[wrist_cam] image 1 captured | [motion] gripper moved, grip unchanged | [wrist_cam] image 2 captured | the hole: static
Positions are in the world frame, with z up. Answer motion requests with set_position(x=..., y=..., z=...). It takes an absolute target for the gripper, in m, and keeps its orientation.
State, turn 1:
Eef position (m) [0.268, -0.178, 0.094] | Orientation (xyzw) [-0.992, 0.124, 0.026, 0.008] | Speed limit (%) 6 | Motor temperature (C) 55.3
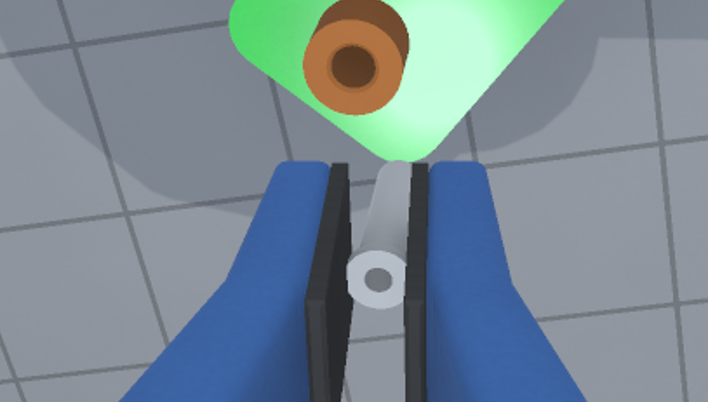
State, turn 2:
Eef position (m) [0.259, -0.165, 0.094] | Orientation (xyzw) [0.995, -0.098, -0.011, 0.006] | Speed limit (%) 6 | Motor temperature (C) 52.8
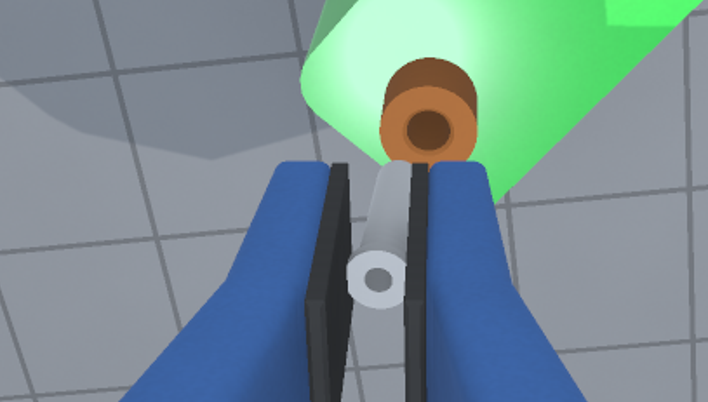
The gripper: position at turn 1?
[0.268, -0.178, 0.094]

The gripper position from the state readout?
[0.259, -0.165, 0.094]

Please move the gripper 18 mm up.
set_position(x=0.259, y=-0.165, z=0.112)
